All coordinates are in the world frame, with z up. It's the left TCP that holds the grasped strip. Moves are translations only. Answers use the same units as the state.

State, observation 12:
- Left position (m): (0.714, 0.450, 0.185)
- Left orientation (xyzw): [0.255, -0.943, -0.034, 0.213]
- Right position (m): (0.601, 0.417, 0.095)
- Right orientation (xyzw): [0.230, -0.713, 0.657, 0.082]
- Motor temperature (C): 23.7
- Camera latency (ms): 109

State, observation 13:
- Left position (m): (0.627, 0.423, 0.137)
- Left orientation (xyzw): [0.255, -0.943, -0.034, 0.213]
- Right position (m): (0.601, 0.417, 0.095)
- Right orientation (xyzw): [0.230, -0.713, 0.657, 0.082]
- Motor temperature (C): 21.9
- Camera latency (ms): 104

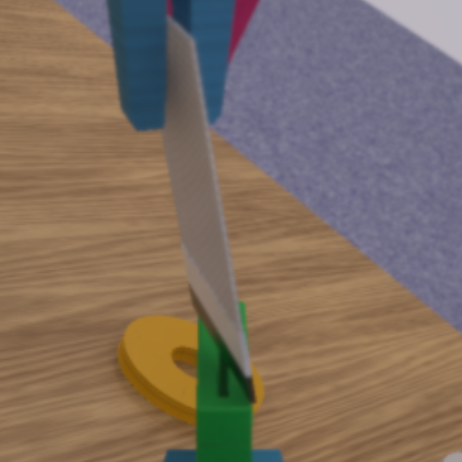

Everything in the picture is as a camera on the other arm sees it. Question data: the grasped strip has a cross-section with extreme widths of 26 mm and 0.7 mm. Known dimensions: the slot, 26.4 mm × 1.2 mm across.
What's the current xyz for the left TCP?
(0.627, 0.423, 0.137)
